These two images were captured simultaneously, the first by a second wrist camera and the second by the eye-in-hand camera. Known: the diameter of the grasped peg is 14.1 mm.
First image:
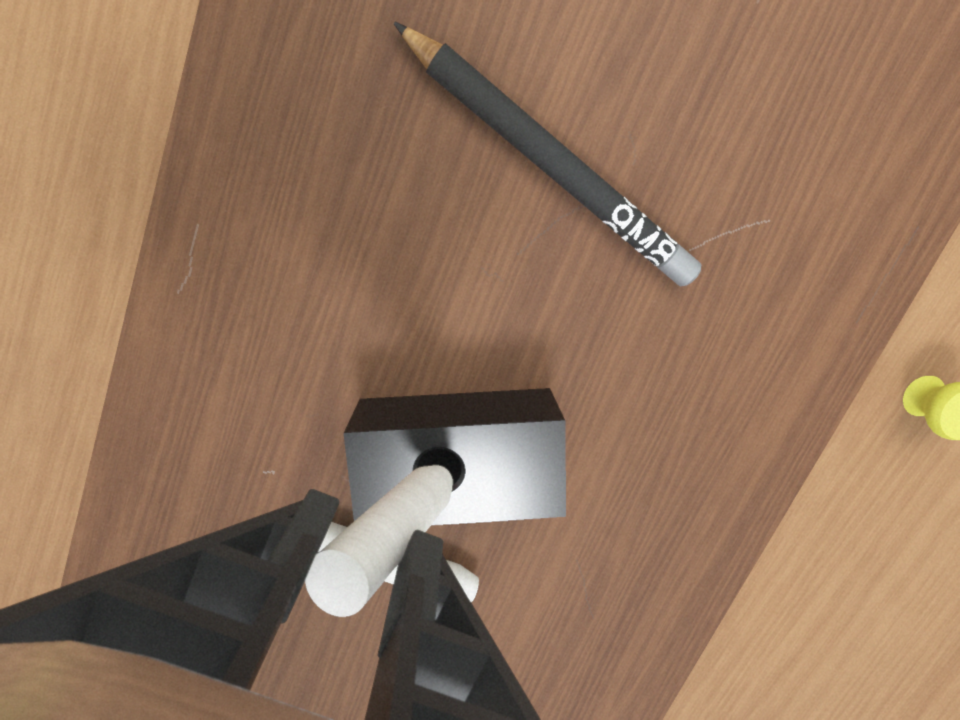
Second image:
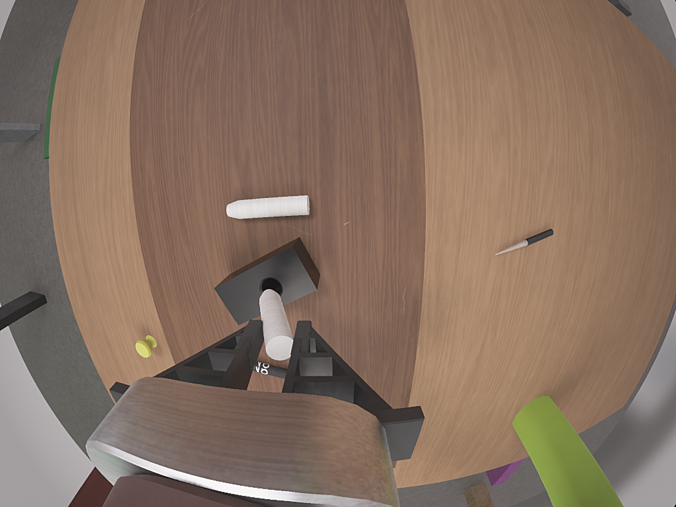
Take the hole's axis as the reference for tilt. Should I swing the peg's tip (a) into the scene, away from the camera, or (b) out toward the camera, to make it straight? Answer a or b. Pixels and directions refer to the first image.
b

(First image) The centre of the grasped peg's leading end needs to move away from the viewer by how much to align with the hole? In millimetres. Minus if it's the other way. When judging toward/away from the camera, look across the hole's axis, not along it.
1.5

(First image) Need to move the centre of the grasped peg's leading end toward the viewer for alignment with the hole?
No

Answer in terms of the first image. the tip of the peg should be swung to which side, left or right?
left

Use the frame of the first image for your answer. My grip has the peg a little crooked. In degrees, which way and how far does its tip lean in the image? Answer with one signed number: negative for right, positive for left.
-18°
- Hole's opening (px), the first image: (439, 471)
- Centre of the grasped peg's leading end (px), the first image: (437, 480)
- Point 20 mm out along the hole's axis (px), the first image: (437, 503)
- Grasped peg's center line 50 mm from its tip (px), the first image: (362, 556)
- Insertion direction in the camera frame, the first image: [-0.04, -0.28, 0.96]
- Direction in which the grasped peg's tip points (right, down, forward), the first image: [0.26, -0.14, 0.96]
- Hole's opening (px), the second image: (270, 288)
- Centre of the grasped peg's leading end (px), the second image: (269, 295)
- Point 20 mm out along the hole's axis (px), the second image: (263, 301)
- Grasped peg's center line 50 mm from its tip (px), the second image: (277, 335)
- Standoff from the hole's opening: 8.9 mm
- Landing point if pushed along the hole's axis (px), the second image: (272, 290)
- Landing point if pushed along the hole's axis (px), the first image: (438, 467)
